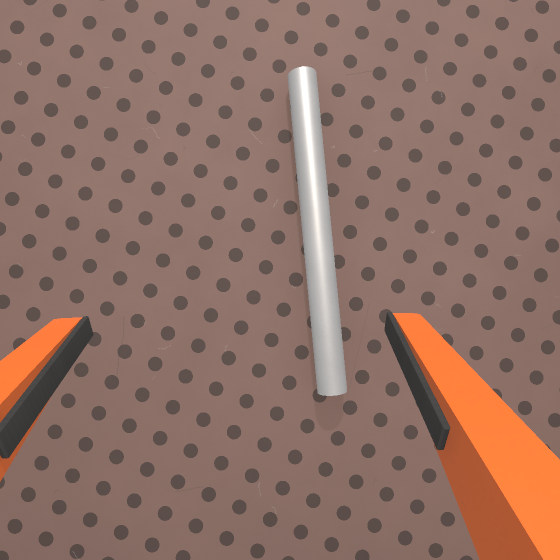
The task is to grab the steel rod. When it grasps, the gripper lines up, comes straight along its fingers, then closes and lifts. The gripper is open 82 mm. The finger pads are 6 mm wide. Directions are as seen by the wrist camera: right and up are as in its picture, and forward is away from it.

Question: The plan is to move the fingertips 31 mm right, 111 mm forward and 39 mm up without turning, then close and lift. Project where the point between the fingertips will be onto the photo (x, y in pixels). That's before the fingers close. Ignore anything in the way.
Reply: (314, 233)

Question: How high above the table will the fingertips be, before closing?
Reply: 19 mm

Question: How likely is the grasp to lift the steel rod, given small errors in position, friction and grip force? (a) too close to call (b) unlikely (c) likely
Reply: b
